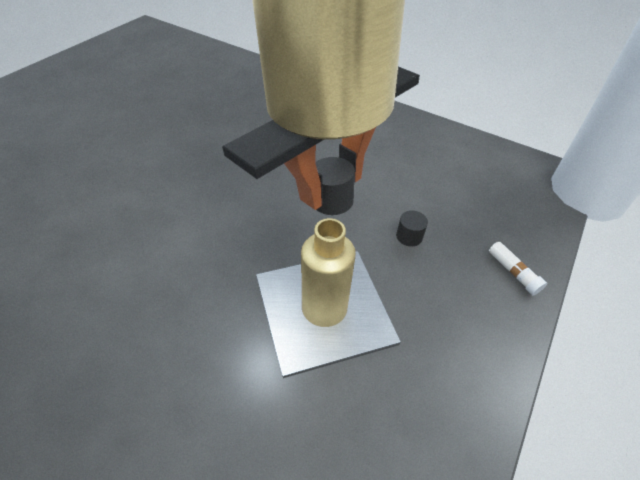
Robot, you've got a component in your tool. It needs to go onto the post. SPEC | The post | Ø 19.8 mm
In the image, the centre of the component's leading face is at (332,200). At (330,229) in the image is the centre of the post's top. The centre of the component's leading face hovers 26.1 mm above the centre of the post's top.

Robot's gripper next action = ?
Tilt the component's tail end 4° right, pivoting on its lower end. Move the component 0.9 mm away from the camera. Then guide it straight on.

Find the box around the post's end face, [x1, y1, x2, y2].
[314, 218, 345, 241]

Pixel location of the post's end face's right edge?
(345,230)

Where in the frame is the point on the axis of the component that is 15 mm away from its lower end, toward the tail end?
(332,181)

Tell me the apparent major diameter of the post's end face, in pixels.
31

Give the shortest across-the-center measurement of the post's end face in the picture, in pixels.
23

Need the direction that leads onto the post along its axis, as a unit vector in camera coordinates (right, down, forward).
[-0.03, 0.66, 0.75]

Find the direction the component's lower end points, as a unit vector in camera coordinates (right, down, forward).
[0.04, 0.68, 0.73]

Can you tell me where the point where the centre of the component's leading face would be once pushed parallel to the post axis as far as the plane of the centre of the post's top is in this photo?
(330,230)
